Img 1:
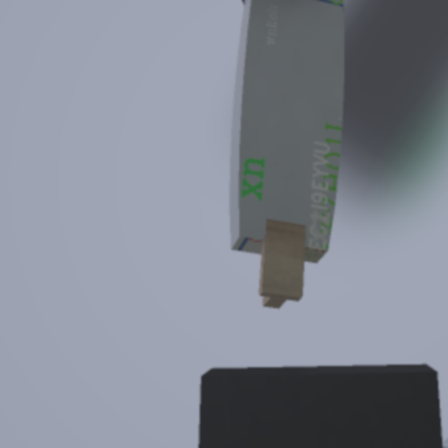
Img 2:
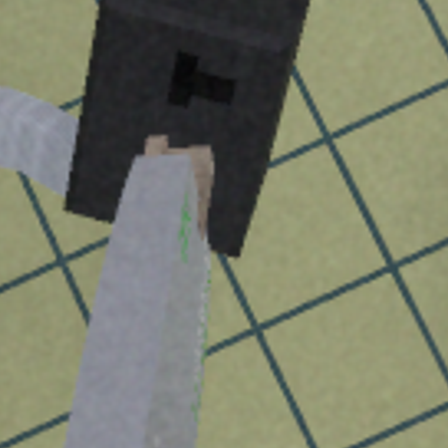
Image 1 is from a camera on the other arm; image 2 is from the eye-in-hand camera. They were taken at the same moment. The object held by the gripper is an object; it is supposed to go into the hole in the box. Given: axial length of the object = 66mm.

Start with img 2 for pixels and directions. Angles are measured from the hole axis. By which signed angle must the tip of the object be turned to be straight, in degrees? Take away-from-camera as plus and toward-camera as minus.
+2°
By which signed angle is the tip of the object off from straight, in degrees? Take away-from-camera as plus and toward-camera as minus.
-2°
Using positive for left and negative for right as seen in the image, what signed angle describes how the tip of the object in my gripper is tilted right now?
7°
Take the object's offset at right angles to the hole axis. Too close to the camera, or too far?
Too far.
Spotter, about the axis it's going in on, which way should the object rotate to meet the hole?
Clockwise
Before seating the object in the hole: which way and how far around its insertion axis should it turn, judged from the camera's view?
clockwise 19°
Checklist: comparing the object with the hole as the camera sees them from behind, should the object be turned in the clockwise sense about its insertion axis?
Yes
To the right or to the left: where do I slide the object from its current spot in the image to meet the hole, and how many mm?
To the left, 0.6 mm
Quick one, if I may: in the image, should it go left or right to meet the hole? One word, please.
left
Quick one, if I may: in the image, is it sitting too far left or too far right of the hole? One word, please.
right
